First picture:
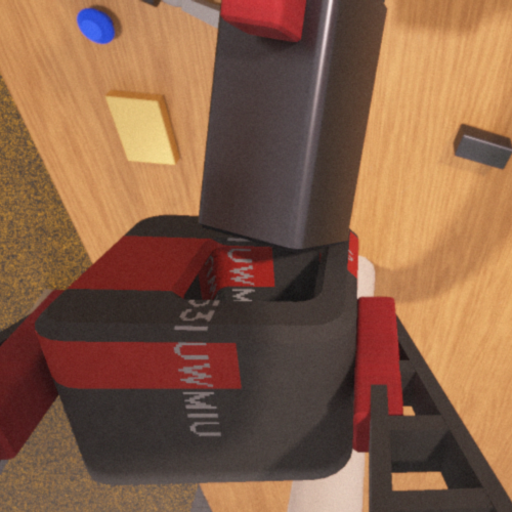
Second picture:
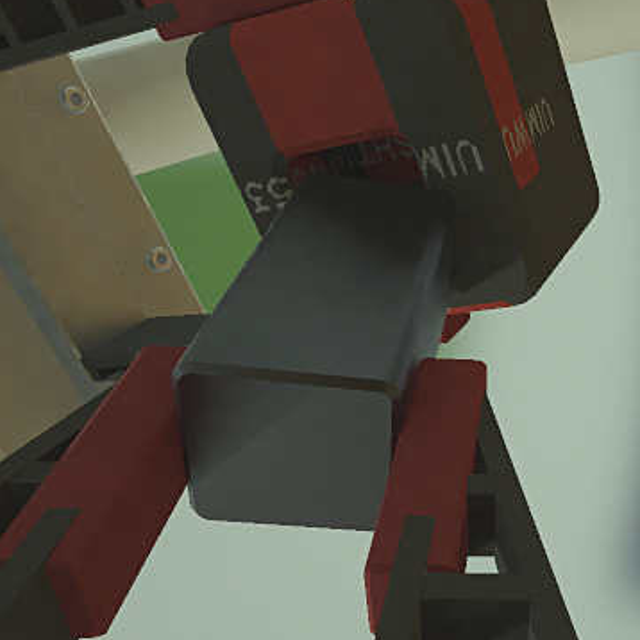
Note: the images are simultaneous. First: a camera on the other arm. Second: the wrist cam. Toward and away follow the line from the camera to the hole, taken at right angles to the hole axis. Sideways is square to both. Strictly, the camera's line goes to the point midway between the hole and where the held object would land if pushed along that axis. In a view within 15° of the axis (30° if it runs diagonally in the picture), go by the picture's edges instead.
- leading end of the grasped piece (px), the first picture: [277, 235]
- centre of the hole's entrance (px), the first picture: [258, 265]
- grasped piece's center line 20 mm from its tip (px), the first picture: [293, 118]
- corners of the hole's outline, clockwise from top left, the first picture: [214, 239], [321, 243], [311, 297], [177, 294]
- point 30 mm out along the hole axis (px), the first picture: [242, 79]
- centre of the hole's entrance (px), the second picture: [364, 217]
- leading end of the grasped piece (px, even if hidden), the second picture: [379, 244]
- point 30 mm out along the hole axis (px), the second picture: [221, 320]
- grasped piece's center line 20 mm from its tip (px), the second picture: [344, 327]
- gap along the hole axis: 4 mm
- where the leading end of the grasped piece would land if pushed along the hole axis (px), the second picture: [394, 232]
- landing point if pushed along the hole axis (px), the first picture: [278, 256]
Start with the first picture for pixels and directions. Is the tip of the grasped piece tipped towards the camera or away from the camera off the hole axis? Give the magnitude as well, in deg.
13° towards
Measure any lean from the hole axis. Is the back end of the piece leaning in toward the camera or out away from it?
away
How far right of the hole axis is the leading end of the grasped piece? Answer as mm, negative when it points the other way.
3
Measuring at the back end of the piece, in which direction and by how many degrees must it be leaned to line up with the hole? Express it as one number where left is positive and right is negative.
+11°
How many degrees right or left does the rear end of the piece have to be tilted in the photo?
11° left.
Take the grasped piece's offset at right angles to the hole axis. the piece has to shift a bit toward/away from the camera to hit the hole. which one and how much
toward, 3 mm
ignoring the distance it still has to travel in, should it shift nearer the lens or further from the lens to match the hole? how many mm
nearer the lens, 3 mm
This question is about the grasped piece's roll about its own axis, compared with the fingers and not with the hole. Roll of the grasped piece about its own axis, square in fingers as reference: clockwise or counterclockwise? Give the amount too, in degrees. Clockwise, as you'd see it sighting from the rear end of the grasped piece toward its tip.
4° clockwise
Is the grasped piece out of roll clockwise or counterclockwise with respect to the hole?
clockwise
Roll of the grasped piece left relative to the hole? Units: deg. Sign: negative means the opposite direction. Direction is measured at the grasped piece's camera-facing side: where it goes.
25
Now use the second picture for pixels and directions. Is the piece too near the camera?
Yes
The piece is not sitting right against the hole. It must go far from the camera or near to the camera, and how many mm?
Far from the camera, by 2 mm.
